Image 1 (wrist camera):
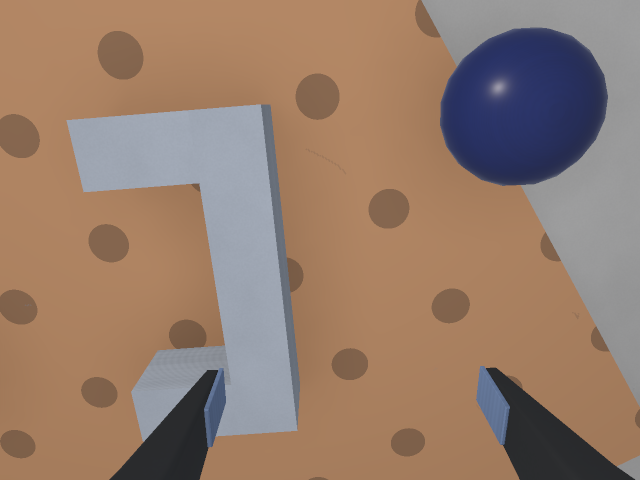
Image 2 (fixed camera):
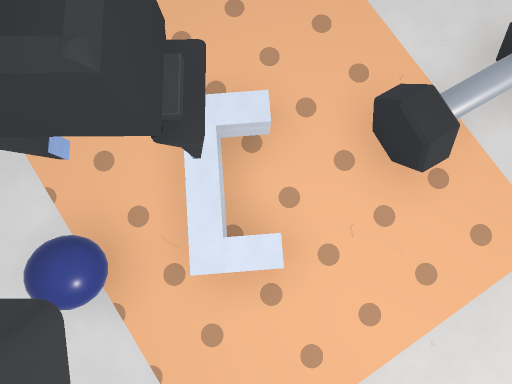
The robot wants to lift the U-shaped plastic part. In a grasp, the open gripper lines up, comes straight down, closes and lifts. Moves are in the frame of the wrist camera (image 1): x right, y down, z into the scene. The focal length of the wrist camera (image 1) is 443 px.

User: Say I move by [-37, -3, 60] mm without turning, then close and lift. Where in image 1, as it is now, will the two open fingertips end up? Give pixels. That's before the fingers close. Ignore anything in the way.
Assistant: [169, 333] and [345, 331]

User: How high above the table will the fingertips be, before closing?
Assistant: 19 mm

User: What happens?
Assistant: It's held firmly, and lifts cleanly.

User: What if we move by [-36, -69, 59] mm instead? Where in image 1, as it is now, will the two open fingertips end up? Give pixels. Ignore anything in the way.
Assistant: [173, 184] and [349, 183]

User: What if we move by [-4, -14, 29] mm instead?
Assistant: [230, 320] and [438, 318]

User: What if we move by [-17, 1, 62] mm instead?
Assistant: [216, 341] and [390, 340]

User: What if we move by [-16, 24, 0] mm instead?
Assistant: [172, 462] and [424, 460]

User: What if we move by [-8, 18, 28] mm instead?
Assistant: [219, 408] and [429, 407]

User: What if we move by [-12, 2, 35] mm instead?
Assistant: [213, 361] and [415, 359]
